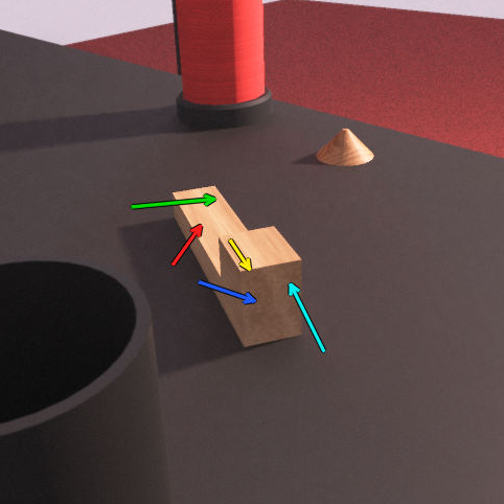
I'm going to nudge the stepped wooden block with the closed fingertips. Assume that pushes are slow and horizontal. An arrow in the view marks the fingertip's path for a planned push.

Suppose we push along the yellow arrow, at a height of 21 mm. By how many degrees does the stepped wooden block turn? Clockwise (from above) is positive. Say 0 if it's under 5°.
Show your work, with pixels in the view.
The push goes from (230, 240) to (249, 268).
In the view, it goes mostly down.
The center of mass is at (233, 256). Projected to the push's height, it's at (232, 243).
The push's line passes through the center of mass.
Pushing down, through the center of mass, slides it with almost no turn.
Answer: 0
